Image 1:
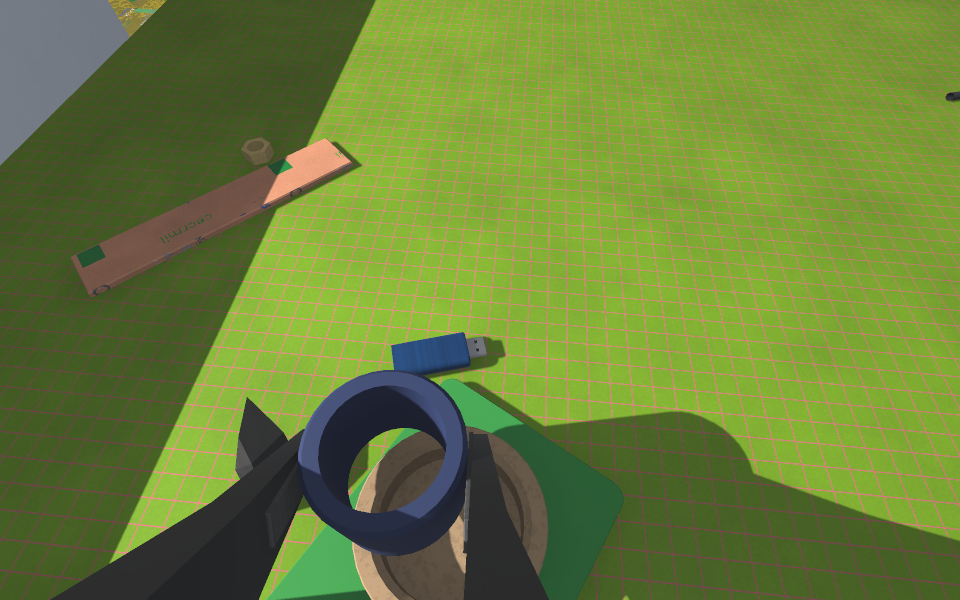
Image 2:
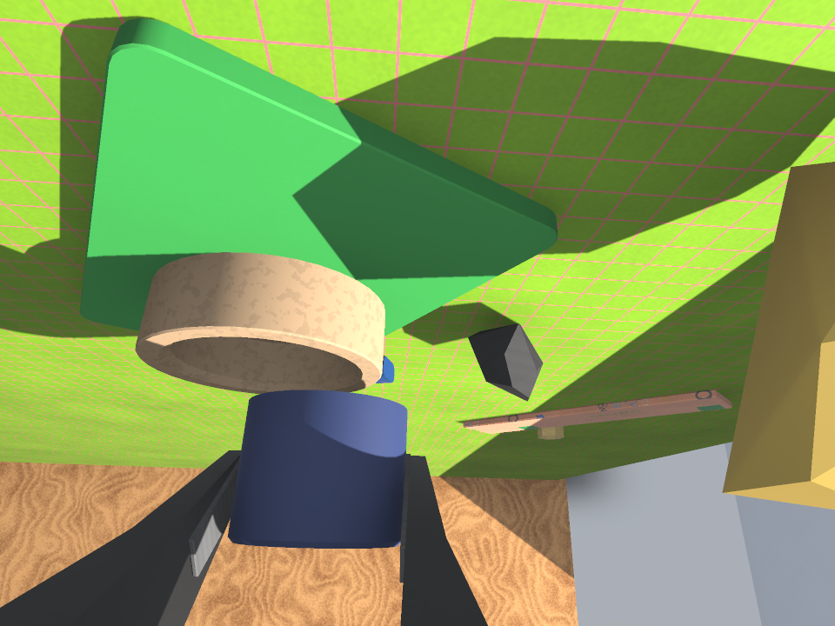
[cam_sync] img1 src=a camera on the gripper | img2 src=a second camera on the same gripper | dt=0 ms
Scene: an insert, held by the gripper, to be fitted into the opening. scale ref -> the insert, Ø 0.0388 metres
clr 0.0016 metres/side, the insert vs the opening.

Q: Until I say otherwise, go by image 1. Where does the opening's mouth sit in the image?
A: (450,519)
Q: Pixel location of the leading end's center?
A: (400,478)
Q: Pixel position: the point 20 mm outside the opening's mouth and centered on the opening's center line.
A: (447,505)
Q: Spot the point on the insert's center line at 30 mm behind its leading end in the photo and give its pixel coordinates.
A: (383,445)
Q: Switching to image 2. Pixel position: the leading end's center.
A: (329,408)
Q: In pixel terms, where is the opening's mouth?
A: (265,369)
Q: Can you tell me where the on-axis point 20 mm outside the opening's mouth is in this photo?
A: (252,456)
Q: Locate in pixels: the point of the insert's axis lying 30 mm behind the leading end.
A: (317,540)
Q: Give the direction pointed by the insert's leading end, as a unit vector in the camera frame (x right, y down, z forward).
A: [0.03, -0.93, 0.38]
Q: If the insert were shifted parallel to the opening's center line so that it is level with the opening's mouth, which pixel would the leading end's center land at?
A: (332,381)
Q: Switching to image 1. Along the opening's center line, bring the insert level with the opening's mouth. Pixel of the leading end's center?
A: (403,484)
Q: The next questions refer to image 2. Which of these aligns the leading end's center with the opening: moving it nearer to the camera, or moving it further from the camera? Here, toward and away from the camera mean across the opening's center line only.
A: Nearer
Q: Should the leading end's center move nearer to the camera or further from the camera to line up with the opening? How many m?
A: Nearer, 0.0055 m
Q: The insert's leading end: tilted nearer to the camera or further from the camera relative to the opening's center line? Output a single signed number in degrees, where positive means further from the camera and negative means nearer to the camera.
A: 0
